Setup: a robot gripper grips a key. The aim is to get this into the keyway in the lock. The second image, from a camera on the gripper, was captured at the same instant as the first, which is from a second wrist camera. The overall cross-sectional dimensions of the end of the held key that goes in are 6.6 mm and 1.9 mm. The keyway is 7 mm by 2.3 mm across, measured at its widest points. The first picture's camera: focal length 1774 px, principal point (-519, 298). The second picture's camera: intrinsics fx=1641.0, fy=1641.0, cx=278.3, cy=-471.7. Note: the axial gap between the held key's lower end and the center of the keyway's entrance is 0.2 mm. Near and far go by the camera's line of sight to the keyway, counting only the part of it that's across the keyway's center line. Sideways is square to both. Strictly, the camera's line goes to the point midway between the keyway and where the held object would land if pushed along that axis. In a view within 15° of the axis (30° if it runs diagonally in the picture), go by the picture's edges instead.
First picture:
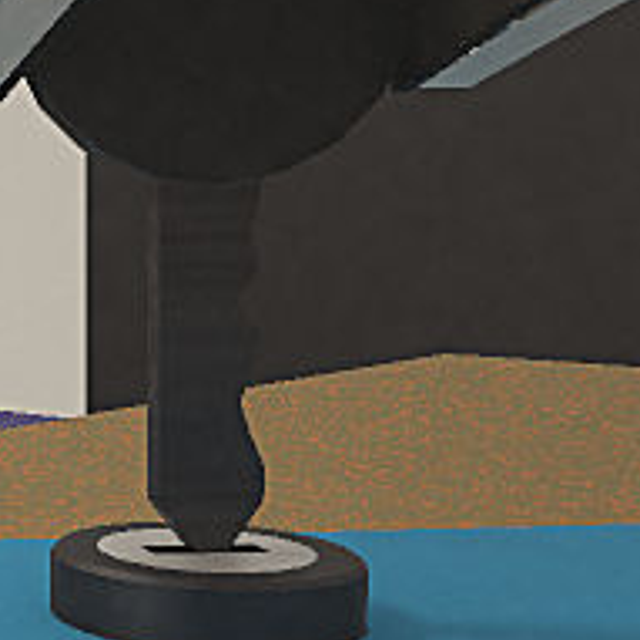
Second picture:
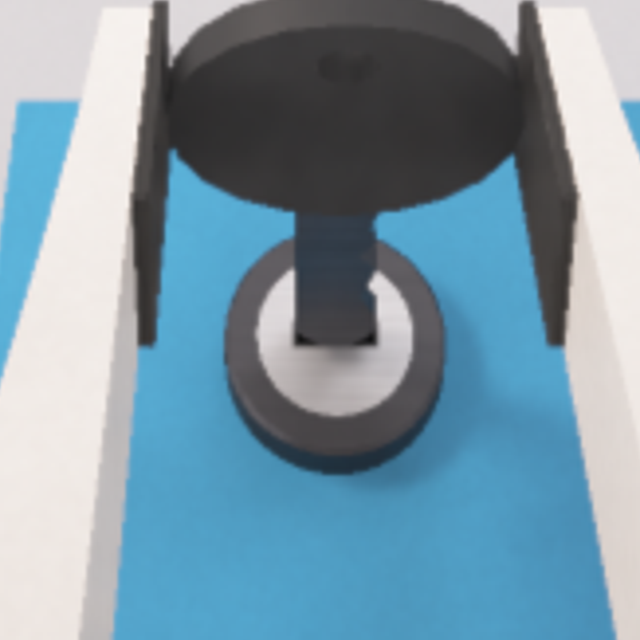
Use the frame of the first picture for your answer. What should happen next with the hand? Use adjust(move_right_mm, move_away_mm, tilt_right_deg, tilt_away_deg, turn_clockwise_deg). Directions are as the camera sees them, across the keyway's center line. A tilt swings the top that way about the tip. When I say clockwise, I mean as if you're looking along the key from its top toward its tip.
adjust(-0.1, 0.2, 0, 0, 0)
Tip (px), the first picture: (206, 548)
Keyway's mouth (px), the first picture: (204, 549)
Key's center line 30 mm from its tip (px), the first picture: (208, 56)
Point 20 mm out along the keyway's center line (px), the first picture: (206, 224)
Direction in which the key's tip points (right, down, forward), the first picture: [0.03, 1.00, 0.07]
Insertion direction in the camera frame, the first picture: [0.02, 1.00, 0.07]
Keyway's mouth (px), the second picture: (335, 334)
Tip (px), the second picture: (335, 335)
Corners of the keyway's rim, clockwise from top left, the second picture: (291, 319), (377, 319), (379, 348), (291, 348)
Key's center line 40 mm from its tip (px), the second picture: (346, 61)
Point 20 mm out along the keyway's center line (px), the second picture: (340, 211)
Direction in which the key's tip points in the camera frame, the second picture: [0.00, 0.77, 0.64]
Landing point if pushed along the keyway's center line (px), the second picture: (335, 336)
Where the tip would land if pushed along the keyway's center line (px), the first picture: (206, 550)
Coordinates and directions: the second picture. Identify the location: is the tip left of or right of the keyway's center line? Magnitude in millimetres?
0.0 mm
